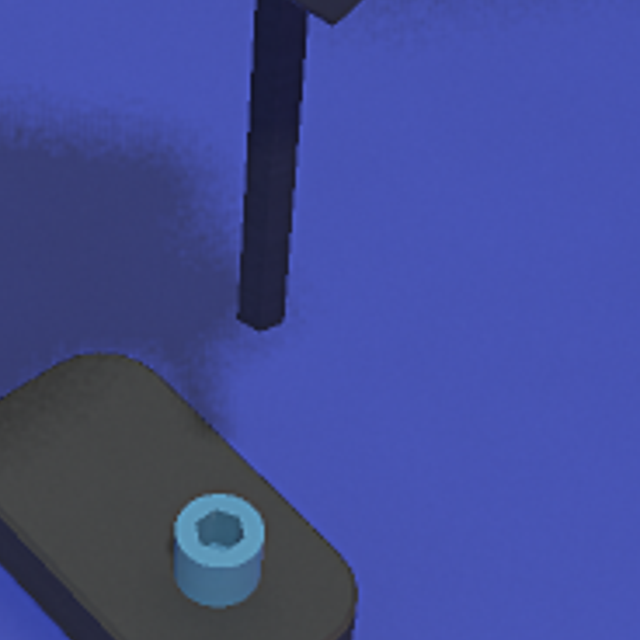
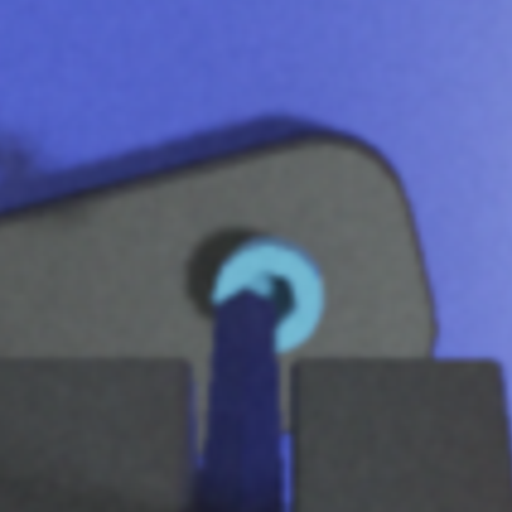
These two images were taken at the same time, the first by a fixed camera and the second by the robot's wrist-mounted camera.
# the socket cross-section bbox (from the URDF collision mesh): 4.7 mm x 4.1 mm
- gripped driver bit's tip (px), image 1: (261, 312)
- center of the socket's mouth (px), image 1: (219, 530)
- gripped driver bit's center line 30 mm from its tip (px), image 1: (278, 66)
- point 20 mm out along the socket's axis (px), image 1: (229, 395)
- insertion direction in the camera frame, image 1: [-0.06, 0.62, 0.78]
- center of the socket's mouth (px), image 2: (268, 300)
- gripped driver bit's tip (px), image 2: (245, 318)
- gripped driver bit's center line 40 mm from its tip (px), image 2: (243, 461)
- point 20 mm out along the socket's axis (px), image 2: (262, 342)
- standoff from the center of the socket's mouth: 28.7 mm
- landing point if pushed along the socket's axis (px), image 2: (256, 261)
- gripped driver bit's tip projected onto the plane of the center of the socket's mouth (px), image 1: (244, 512)

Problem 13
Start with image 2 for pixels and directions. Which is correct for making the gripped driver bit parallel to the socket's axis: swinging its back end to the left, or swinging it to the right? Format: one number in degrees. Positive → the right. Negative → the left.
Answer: -1.4

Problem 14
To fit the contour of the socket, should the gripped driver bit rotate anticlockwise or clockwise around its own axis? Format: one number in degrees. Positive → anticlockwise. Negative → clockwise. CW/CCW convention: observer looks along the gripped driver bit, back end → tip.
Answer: 14.6

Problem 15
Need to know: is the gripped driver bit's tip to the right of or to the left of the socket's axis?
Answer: left

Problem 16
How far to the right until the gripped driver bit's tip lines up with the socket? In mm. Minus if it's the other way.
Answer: 0.9

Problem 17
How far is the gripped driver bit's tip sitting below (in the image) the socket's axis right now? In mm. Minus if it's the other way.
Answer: -2.9

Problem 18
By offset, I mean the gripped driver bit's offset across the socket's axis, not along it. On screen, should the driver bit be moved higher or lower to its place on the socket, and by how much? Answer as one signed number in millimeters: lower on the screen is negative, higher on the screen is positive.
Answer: -2.9 mm
